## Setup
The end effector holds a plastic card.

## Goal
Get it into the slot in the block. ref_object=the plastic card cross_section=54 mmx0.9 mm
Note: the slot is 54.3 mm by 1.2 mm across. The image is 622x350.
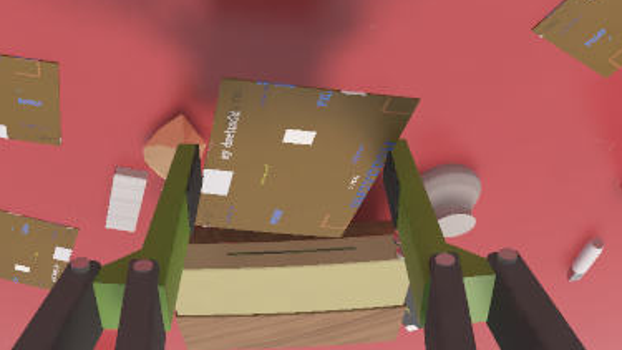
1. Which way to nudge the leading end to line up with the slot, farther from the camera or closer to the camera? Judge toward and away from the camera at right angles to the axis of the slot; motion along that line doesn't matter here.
farther
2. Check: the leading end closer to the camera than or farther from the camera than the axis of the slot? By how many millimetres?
closer, 15 mm
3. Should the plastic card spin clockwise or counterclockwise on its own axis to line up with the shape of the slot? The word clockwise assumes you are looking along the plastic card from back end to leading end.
counterclockwise
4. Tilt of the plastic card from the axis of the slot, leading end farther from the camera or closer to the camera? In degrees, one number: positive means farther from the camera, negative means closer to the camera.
5
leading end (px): x=267, y=231
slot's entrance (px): x=291, y=251
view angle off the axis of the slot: 28 degrees
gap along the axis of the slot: 44 mm
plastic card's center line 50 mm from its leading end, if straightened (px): x=260, y=149
